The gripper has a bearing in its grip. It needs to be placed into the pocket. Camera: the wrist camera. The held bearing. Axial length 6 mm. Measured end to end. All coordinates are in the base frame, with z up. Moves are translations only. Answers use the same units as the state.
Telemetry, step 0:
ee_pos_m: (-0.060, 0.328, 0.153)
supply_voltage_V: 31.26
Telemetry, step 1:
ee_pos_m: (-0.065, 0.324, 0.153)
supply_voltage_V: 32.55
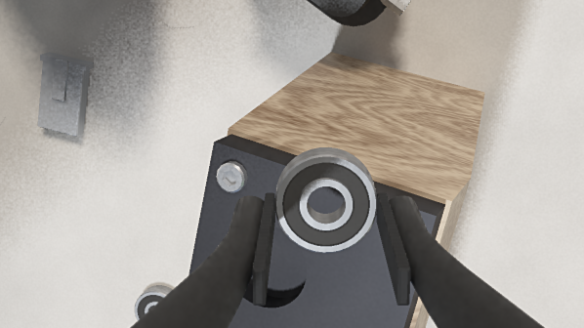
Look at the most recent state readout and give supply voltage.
32.55 V
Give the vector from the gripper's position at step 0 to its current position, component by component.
(-0.005, -0.004, 0.000)
